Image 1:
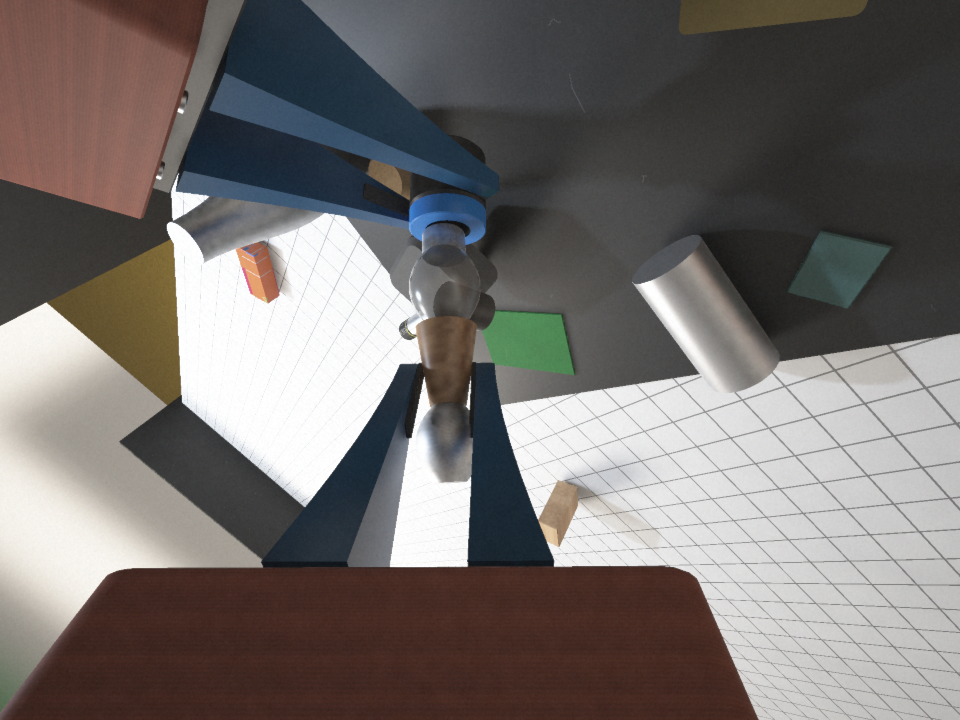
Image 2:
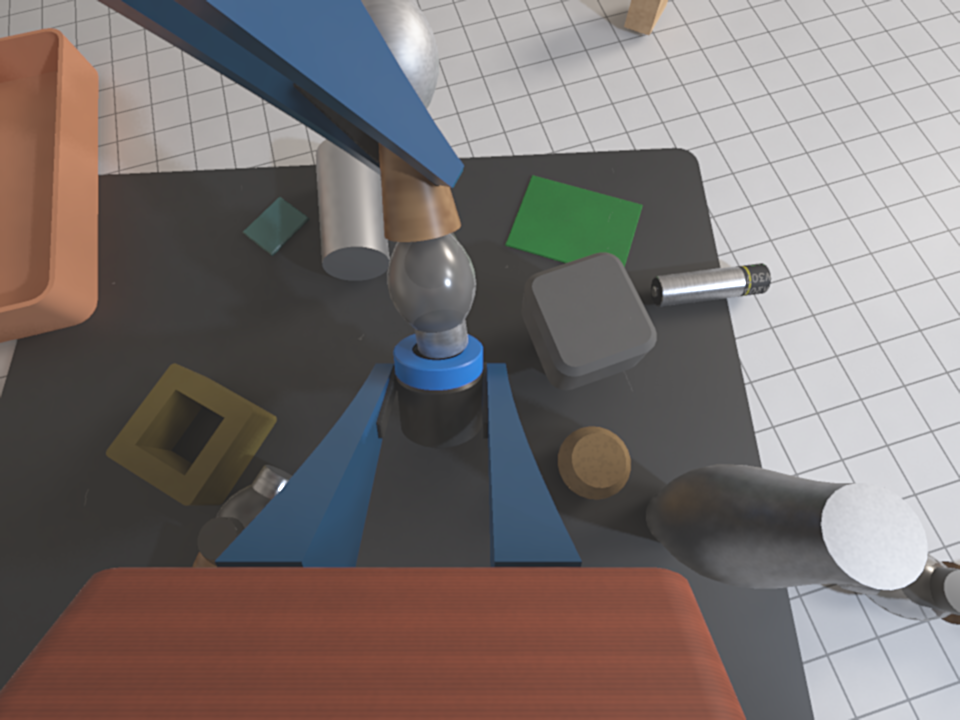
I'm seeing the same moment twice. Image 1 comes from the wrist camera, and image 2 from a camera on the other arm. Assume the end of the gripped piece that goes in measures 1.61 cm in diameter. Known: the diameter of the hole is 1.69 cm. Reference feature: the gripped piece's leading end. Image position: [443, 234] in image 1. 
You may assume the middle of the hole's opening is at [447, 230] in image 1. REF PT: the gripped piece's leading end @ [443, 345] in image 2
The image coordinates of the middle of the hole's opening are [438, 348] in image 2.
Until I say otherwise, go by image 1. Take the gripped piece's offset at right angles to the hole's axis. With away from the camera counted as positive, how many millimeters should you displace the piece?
-1.0 mm

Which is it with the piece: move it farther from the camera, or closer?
Move it closer to the camera, 1.0 mm.

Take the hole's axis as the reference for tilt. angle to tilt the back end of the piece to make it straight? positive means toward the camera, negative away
-7°

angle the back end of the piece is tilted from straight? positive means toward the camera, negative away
+7°

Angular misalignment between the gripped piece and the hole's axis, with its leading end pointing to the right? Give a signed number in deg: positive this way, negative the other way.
-2
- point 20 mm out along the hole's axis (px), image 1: [447, 282]
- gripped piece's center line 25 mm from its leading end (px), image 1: [445, 295]
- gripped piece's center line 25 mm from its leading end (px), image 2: [430, 271]
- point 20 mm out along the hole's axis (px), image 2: [435, 288]
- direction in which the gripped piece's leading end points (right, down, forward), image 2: [0.12, 0.85, 0.51]
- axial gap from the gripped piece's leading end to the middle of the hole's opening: 1.1 mm
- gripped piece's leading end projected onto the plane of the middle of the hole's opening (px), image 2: [443, 349]
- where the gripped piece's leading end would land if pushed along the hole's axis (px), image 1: [443, 232]
